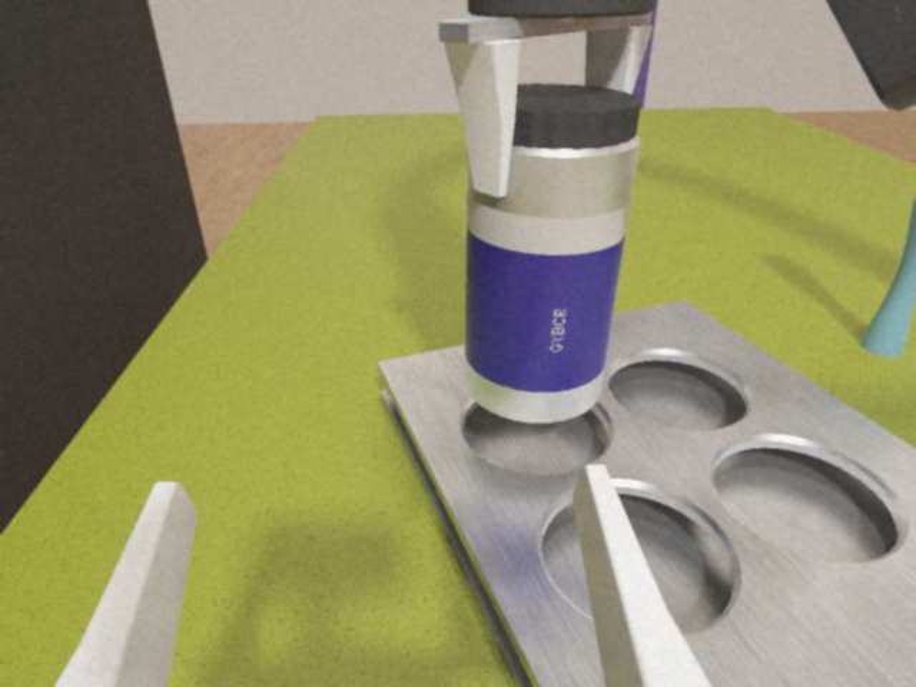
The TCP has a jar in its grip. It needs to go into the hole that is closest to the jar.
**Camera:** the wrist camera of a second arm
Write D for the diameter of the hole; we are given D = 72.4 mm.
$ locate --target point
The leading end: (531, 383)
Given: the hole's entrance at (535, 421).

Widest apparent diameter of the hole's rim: 147 px
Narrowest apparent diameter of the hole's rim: 90 px
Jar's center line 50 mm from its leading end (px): (539, 289)
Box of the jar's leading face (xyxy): [468, 349, 596, 423]
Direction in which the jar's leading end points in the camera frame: [-0.01, 0.86, 0.52]
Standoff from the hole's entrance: 22.6 mm
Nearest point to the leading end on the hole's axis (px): (538, 384)
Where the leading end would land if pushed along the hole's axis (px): (529, 420)
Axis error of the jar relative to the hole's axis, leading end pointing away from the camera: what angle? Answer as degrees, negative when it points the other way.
0
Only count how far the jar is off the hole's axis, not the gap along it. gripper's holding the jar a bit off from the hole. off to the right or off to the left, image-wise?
to the left
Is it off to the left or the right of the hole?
left
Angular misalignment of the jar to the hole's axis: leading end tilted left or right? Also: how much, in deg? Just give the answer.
Left, 1 degree
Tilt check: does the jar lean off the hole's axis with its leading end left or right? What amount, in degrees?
Left, 1 degree
